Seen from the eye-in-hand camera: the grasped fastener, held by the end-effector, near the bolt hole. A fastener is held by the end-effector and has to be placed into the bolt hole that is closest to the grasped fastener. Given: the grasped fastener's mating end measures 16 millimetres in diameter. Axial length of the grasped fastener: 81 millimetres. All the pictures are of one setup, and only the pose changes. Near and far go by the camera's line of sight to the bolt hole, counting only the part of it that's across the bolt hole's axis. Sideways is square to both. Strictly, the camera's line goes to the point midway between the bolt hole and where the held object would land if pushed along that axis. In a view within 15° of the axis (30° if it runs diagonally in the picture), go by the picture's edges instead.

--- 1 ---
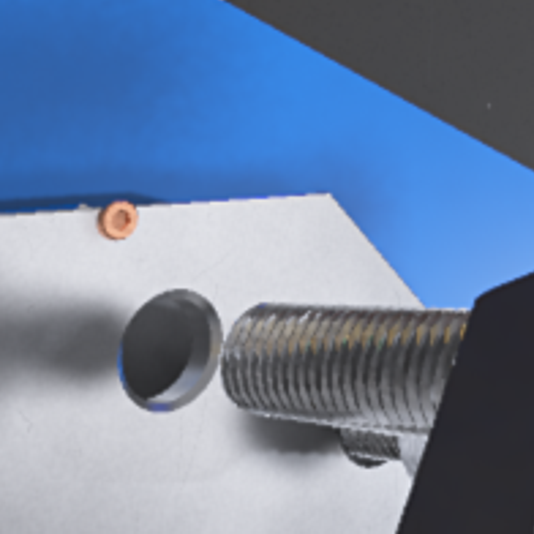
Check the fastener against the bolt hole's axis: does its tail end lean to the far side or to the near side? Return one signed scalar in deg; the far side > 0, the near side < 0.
0
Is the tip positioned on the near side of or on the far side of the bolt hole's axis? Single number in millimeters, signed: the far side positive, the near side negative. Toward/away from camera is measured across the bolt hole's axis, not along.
0.0
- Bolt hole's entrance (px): [172, 349]
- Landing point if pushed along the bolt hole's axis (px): [172, 349]

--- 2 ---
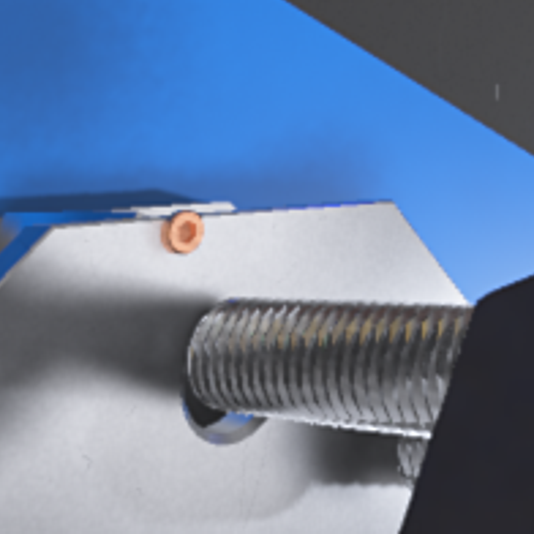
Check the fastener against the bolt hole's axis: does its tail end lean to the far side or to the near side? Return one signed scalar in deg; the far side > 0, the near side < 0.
1
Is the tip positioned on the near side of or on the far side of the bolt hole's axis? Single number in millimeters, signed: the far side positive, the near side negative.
-4.1
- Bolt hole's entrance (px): [236, 374]
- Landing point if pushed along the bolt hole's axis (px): [219, 351]

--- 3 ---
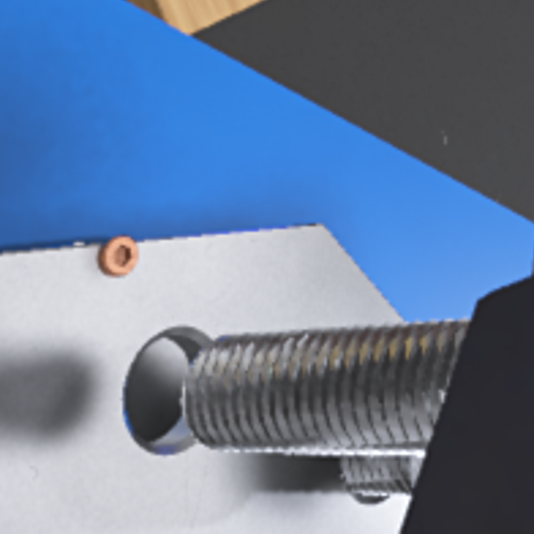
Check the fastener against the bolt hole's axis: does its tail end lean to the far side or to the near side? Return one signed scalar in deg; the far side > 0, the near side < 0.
1
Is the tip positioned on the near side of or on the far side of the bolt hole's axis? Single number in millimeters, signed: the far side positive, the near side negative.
-6.9
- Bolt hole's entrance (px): [175, 389]
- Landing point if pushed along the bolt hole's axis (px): [137, 393]

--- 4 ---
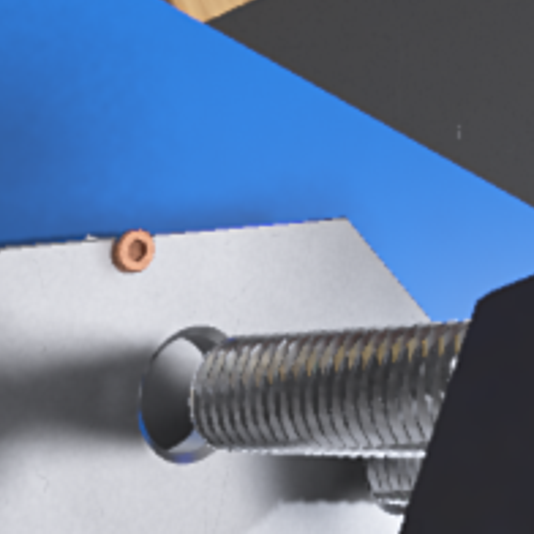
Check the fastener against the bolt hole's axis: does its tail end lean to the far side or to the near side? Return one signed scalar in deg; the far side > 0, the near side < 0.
0
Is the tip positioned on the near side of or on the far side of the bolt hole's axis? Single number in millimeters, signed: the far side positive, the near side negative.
0.0
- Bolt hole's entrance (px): [194, 393]
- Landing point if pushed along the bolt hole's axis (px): [194, 393]

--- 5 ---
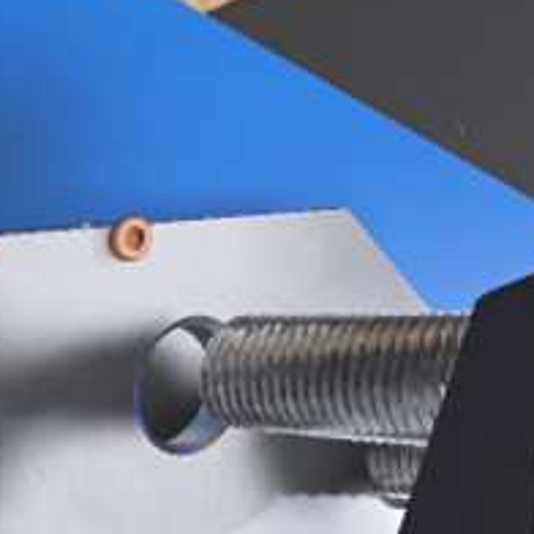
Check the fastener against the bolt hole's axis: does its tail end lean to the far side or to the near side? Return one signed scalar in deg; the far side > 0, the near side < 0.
-1
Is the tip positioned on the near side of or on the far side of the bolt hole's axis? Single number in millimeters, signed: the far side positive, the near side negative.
3.8
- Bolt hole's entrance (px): [192, 383]
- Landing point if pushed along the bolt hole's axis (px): [215, 370]

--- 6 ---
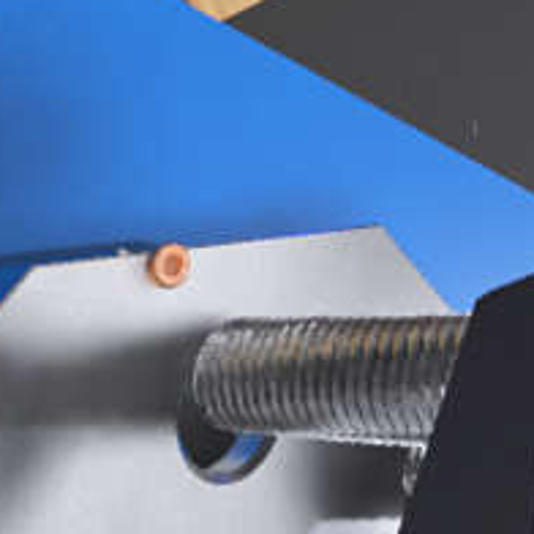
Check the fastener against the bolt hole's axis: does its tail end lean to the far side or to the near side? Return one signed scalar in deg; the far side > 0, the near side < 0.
0
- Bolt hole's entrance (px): [232, 410]
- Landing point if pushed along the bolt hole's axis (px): [234, 372]

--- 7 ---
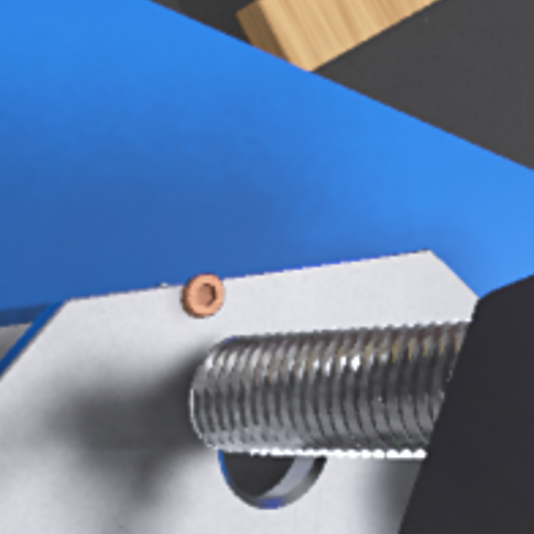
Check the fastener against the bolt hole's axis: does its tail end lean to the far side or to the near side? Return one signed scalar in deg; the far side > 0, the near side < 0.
10
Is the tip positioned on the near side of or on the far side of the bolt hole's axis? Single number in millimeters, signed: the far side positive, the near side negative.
-8.4
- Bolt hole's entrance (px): [277, 436]
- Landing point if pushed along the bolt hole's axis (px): [227, 392]

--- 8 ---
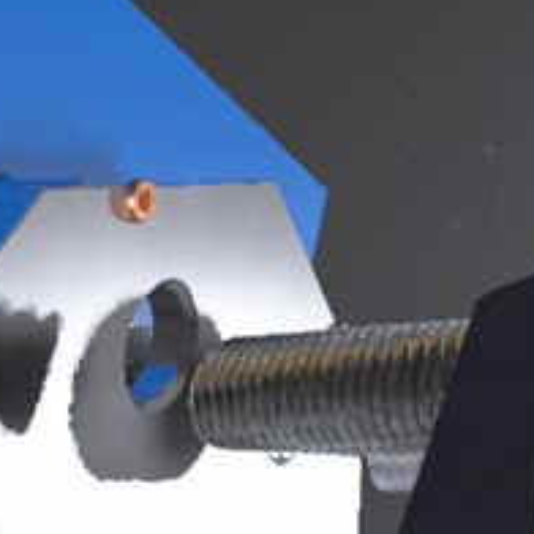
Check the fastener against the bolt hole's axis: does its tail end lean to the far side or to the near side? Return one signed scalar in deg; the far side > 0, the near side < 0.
-24
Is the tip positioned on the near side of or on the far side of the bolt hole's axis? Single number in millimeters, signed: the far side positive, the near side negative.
-1.3
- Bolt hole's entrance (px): [163, 343]
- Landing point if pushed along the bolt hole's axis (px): [150, 388]
